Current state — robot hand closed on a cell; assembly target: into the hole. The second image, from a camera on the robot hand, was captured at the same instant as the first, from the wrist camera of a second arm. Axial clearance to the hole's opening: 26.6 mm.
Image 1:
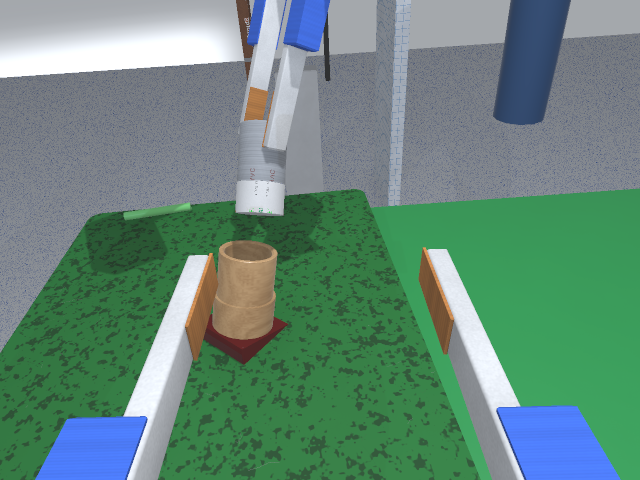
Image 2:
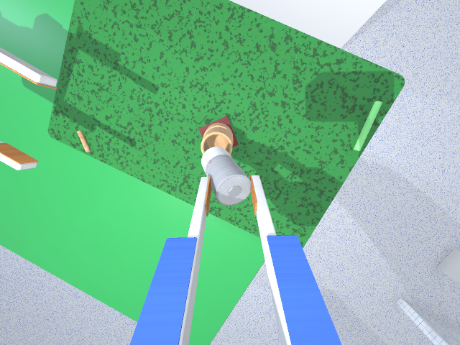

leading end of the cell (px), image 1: (259, 214)
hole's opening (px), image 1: (248, 250)
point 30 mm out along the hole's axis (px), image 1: (251, 209)
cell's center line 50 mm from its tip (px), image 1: (263, 141)
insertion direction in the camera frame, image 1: [-0.13, 0.93, 0.35]
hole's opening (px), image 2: (216, 147)
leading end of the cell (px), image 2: (215, 159)
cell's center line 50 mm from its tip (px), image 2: (230, 184)
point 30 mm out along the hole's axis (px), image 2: (214, 155)
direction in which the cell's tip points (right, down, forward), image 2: [-0.34, -0.50, 0.79]
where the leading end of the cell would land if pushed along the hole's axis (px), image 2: (216, 152)
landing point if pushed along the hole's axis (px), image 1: (256, 249)

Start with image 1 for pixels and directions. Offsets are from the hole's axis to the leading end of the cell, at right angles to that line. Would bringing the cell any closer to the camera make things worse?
No

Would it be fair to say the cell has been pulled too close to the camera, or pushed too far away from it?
pushed

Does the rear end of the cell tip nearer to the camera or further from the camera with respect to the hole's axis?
further

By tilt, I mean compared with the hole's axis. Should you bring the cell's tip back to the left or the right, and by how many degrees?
The left, 2°

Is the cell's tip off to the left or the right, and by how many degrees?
The right, 2°
